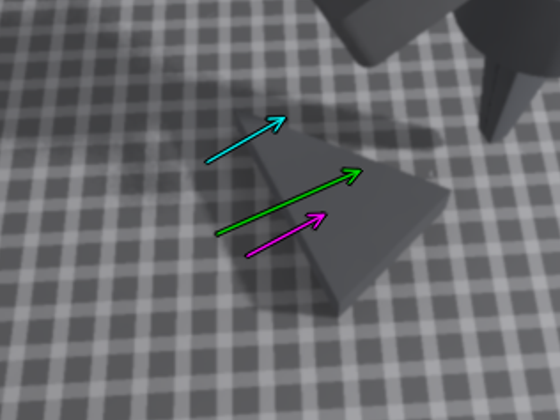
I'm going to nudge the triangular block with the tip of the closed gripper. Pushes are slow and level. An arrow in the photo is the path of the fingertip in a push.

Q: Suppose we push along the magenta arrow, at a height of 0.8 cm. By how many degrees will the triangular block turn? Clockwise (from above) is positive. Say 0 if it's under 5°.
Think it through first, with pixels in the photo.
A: The push goes from (247, 256) to (323, 214).
In the photo, it goes mostly right.
The center of mass is at (338, 205).
The push's line passes through the center of mass.
Pushing right, through the center of mass, slides it with almost no turn.
Answer: 0
